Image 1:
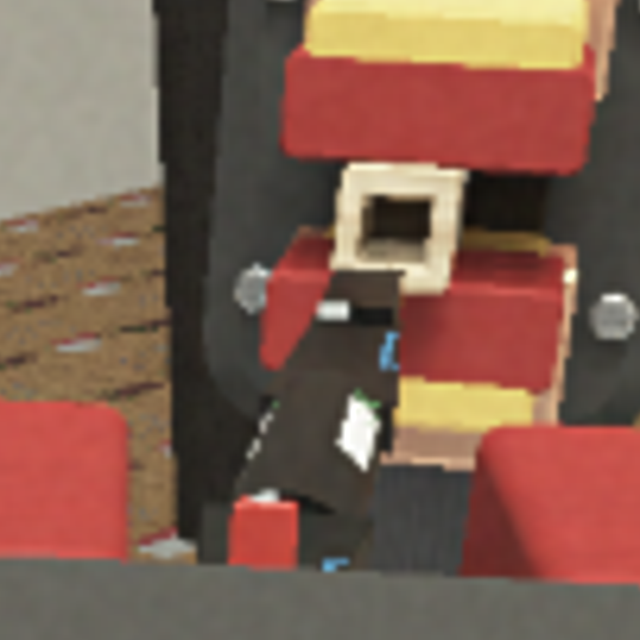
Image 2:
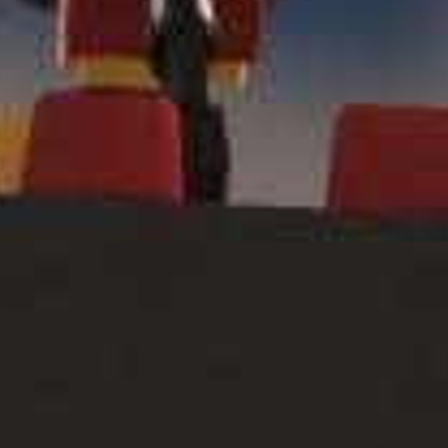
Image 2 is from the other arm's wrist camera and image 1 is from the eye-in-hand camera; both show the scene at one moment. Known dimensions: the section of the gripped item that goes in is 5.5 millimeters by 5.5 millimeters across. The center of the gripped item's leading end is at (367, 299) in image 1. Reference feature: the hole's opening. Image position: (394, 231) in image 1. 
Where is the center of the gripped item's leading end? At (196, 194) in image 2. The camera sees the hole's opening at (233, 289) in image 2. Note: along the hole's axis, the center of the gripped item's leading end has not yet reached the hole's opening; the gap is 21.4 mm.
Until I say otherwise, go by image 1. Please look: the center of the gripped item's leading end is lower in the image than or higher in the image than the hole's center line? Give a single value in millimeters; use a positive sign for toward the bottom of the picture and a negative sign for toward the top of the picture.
2
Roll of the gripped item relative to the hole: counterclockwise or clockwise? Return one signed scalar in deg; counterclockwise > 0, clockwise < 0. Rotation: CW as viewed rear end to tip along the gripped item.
1
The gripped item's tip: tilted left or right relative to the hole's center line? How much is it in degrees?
1° left
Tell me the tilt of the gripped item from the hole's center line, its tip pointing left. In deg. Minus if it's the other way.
1
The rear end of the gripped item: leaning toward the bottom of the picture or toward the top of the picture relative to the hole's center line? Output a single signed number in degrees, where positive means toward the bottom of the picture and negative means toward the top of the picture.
0
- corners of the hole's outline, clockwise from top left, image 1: (363, 194), (433, 199), (425, 268), (356, 263)
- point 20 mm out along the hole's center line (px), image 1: (377, 272)
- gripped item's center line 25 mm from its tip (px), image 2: (187, 105)
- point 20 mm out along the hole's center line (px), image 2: (220, 196)
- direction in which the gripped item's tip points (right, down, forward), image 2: [-0.07, 0.44, -0.90]
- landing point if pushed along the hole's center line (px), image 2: (206, 294)
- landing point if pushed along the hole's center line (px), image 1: (387, 252)
